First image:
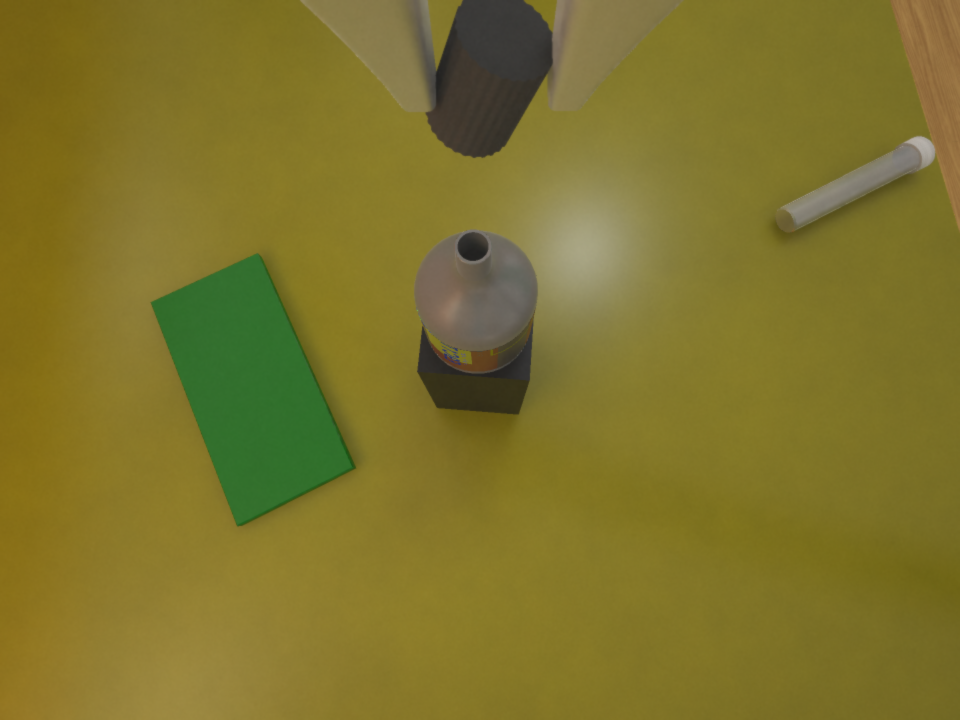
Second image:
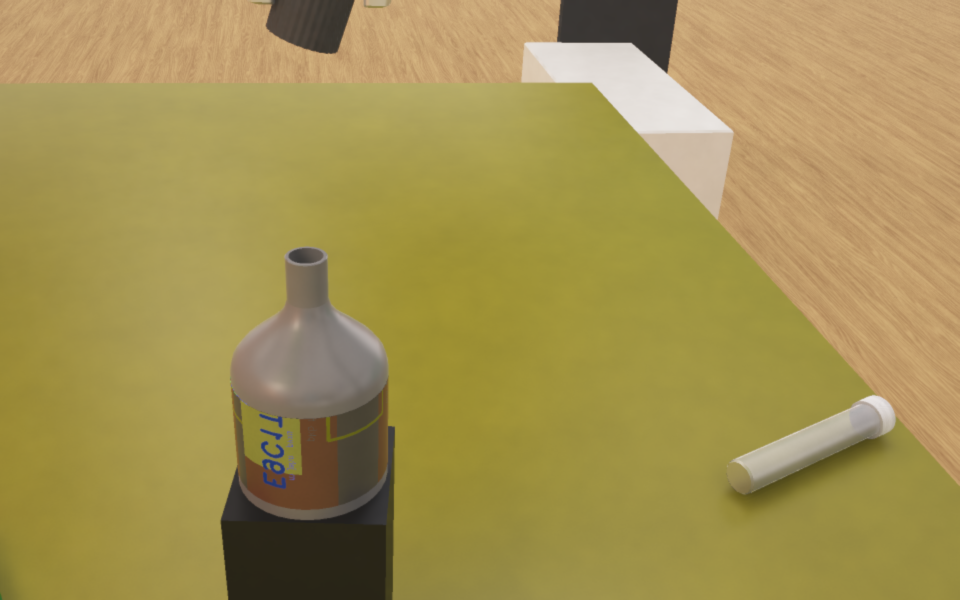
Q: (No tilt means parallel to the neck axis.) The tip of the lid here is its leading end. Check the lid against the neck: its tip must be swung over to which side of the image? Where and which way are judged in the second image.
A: Right

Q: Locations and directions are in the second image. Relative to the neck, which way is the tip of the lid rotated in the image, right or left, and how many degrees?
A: Left, 19 degrees

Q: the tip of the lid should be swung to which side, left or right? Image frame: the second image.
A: right

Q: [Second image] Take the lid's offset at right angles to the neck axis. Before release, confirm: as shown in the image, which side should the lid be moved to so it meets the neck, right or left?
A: Left

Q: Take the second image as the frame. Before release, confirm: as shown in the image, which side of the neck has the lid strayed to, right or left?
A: Right
